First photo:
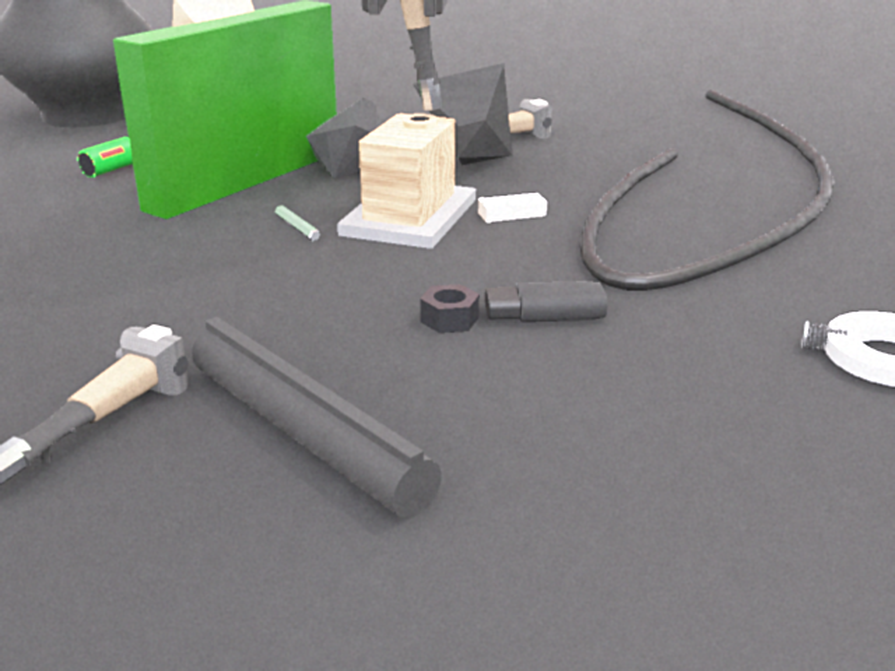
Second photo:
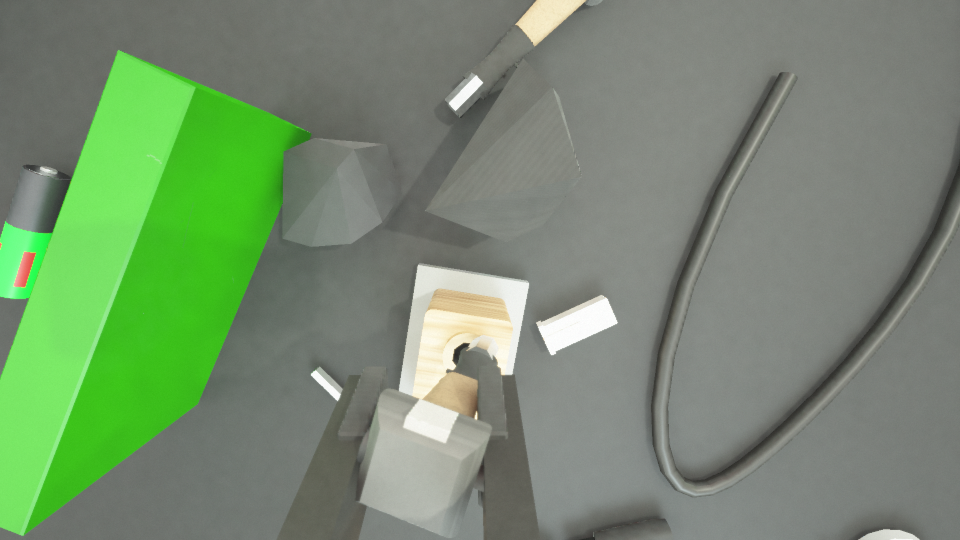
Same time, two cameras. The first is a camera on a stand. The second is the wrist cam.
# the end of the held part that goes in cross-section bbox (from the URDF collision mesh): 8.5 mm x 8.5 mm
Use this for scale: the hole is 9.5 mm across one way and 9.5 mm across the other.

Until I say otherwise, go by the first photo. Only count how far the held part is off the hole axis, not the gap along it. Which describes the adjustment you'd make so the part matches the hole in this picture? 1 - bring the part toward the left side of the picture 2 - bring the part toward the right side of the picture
1
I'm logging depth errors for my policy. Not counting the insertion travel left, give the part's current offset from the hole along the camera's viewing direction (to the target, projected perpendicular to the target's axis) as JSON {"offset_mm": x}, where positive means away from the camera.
{"offset_mm": 3}
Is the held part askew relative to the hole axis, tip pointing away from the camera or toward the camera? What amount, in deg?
toward, 4°
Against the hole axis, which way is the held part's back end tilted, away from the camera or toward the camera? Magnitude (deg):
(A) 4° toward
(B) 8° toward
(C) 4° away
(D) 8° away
C
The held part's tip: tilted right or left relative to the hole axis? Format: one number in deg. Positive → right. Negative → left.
+10
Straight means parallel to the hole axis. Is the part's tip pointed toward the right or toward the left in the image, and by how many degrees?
Toward the right, 10°
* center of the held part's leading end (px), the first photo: (433,108)
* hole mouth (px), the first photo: (419,118)
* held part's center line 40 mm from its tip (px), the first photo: (416,18)
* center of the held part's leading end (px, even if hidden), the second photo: (484,348)
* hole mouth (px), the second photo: (467,357)
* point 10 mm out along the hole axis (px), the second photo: (467,368)
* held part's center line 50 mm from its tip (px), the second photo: (447,413)
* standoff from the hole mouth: 4 mm
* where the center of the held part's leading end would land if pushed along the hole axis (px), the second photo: (484,344)
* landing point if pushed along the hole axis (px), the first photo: (433,116)
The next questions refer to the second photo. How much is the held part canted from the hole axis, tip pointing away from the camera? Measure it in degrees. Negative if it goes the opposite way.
+2
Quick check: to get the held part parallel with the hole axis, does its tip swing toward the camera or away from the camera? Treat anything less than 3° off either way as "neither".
neither
